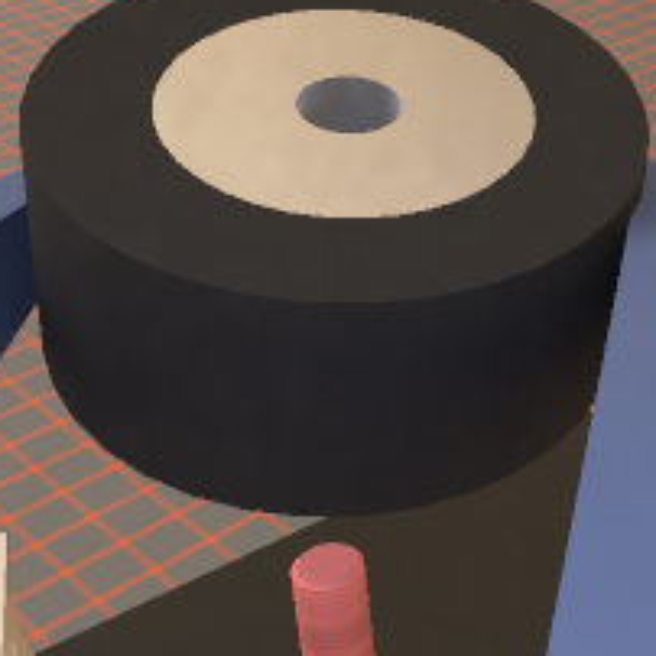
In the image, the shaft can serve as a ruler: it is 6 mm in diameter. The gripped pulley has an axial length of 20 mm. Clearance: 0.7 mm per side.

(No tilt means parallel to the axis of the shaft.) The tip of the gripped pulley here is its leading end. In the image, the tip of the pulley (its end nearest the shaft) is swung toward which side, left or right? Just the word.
left

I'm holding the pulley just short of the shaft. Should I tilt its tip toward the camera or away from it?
Toward the camera.

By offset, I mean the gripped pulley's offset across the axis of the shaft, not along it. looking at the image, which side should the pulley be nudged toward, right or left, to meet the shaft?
left

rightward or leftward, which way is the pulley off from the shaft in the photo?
rightward

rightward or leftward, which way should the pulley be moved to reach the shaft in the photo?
leftward

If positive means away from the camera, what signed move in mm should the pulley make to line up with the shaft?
-2 mm

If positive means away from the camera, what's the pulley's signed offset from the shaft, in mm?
+2 mm
